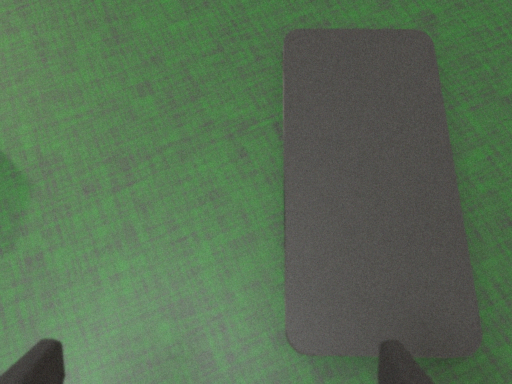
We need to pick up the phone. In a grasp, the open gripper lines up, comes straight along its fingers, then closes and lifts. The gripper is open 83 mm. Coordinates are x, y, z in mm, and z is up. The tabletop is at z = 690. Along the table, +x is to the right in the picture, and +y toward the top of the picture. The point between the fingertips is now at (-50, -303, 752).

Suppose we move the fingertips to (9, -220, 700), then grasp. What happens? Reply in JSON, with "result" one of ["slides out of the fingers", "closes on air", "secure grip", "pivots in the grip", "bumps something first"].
{"result": "secure grip"}

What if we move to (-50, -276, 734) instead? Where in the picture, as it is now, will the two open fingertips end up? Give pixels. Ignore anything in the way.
(99, 274) and (356, 274)

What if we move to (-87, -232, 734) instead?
(13, 153) and (242, 153)

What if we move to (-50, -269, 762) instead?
(68, 227) and (375, 228)

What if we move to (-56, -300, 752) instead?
(43, 351) and (355, 352)

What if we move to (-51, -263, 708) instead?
(122, 256) and (337, 256)

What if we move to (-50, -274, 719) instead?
(113, 277) and (347, 278)

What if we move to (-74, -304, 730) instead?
(12, 367) and (283, 368)
